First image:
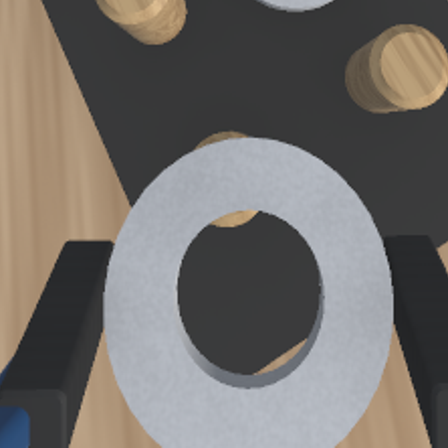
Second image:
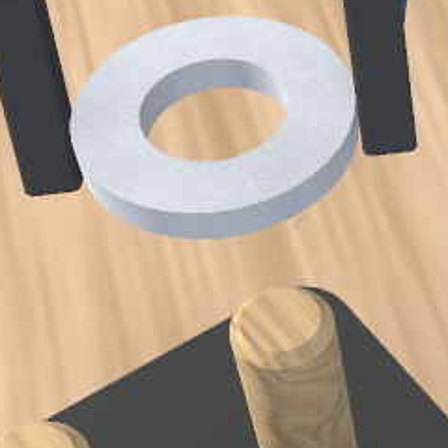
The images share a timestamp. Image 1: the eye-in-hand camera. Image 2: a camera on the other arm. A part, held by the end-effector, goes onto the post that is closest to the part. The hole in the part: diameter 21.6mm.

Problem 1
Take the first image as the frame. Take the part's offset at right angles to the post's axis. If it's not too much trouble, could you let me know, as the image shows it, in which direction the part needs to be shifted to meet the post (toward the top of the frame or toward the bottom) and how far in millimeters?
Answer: Toward the top of the frame, 13 mm
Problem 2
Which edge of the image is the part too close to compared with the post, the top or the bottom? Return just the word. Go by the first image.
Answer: bottom
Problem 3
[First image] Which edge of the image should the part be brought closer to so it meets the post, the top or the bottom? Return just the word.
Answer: top
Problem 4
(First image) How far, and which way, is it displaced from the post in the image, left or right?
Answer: 4 mm right
